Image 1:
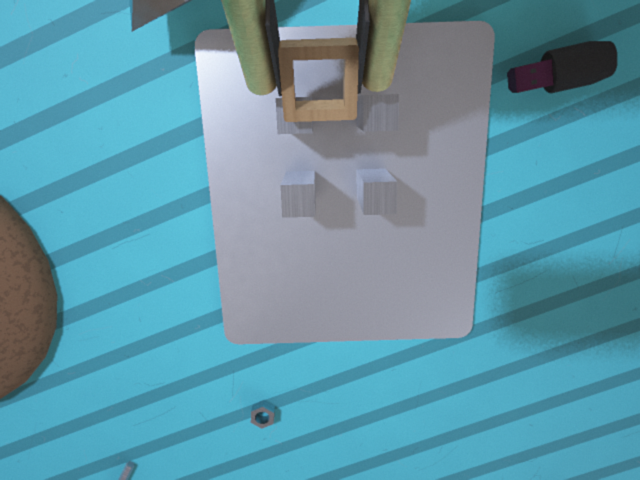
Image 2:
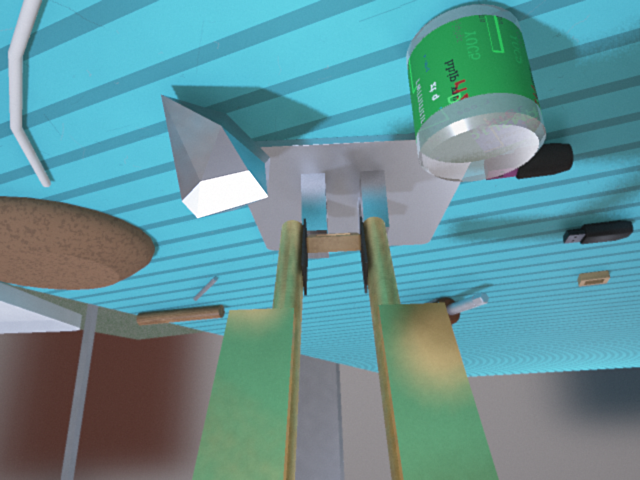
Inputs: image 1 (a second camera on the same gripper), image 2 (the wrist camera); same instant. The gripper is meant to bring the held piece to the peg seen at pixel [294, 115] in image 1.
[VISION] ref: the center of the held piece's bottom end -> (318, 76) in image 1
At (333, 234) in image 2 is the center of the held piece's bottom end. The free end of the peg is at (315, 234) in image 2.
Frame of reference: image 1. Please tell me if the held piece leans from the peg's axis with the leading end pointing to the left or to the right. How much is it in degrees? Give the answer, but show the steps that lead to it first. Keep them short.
Leading end at (318, 76)
10 mm back along its center line: (319, 92)
If it were straight, that would be at (319, 75)
The difference has a component of 0.9 px to the right
At about 3.9 px/mm, that's 0.9 / 3.9 = 0.2 mm
Its back end leans asin(0.2 / 10) = 1° that way, so its leading end points to the left
So: 1 degree left
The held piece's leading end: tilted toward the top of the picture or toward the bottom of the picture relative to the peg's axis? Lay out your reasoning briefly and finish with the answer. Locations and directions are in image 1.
Leading end at (318, 76)
10 mm back along its center line: (319, 92)
If it were straight, that would be at (319, 75)
The difference has a component of 16.9 px toward the bottom of the picture
At about 4.12 px/mm, that's 16.9 / 4.12 = 4.1 mm
Its back end leans asin(4.1 / 10) = 24° that way, so its leading end points toward the top of the picture
So: Up
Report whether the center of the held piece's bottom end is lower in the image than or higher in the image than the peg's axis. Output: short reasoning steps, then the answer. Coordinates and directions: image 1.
Leading end at (318, 76), peg at (294, 115)
Gap along the axis ≈ 4.3 mm
Pushed straight on, it lands at (318, 77)
Its miss has a component of 38.4 px toward the top of the picture
Scale that way ≈ 3.65 px/mm
Offset = 38.4 / 3.65 = 10.5 mm
So: Higher
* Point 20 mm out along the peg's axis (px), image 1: (290, 118)
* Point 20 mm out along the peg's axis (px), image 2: (316, 281)
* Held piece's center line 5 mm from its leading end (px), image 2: (333, 247)
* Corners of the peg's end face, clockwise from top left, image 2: (301, 230), (327, 229), (327, 238), (303, 239)
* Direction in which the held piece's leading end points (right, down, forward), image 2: [-0.05, -1.00, -0.05]
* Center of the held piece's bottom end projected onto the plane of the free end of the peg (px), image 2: (332, 224)
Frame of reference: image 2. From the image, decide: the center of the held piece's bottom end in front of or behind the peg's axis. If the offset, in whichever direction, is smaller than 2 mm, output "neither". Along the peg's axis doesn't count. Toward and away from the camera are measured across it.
In front
